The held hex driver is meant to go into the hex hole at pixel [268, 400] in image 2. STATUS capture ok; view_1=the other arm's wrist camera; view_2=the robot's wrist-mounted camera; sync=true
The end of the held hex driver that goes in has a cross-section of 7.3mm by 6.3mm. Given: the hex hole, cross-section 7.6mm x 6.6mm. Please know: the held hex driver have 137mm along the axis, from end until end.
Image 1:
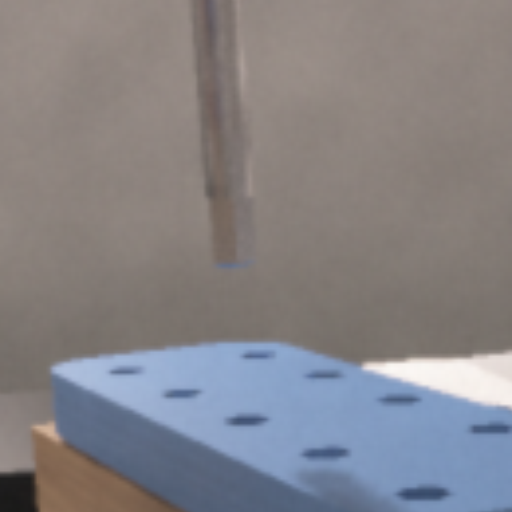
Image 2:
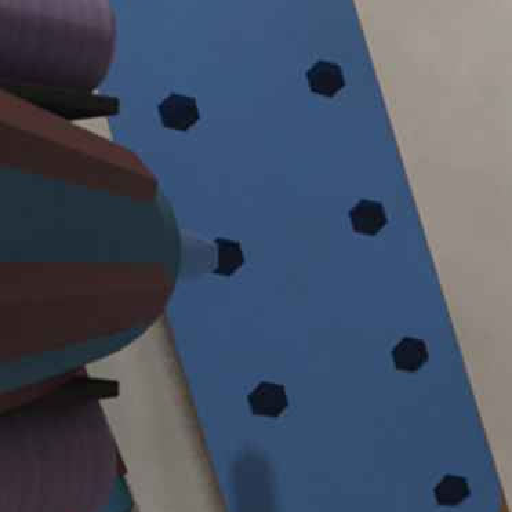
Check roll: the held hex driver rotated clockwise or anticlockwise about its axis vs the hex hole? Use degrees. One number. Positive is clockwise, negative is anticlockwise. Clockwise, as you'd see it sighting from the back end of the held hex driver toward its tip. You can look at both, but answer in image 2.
+17
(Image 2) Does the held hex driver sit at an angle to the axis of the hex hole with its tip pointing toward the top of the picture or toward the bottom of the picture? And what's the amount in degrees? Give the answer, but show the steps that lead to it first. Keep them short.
Tip at (196, 256)
50 mm back along its center line: (101, 252)
If it were straight, that would be at (118, 222)
The difference has a component of 30.3 px toward the bottom of the picture
At about 9.69 px/mm, that's 30.3 / 9.69 = 3.1 mm
Its back end leans asin(3.1 / 50) = 4° that way, so its tip points toward the top of the picture
Answer: 4° up
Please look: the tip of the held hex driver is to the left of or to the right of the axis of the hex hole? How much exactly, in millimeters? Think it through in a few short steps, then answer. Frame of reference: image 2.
Tip at (196, 256), hex hole at (268, 400)
Gap along the axis ≈ 24.2 mm
Pushed straight in, it lands at (218, 265)
Its miss has a component of 53.1 px to the left
Scale that way ≈ 5.82 px/mm
Offset = 53.1 / 5.82 = 9.1 mm
Answer: 9.1 mm left
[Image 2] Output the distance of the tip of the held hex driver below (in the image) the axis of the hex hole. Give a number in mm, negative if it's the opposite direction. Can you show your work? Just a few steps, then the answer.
Tip at (196, 256), hex hole at (268, 400)
Gap along the axis ≈ 24.2 mm
Pushed straight in, it lands at (218, 265)
Its miss has a component of 135.3 px toward the top of the picture
Scale that way ≈ 5.48 px/mm
Offset = 135.3 / 5.48 = 24.7 mm
Answer: -24.7
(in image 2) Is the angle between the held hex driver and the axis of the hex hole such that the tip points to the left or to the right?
Right
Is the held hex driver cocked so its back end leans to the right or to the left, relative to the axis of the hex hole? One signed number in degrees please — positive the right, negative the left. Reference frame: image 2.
-2
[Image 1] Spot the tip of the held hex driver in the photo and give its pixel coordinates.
(234, 263)
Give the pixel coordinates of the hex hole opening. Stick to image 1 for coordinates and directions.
(325, 453)
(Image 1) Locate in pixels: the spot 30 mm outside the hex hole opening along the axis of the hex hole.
(319, 234)
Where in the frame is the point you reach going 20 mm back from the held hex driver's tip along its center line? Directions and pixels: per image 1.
(224, 125)
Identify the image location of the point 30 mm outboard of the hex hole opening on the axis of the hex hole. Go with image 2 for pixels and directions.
(251, 417)
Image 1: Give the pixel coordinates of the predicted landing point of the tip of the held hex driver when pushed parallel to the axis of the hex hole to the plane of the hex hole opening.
(242, 422)
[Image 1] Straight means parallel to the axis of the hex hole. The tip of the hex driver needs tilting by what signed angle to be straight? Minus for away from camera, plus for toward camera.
+4°
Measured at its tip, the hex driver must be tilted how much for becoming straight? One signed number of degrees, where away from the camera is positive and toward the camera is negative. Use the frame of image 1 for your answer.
-4°
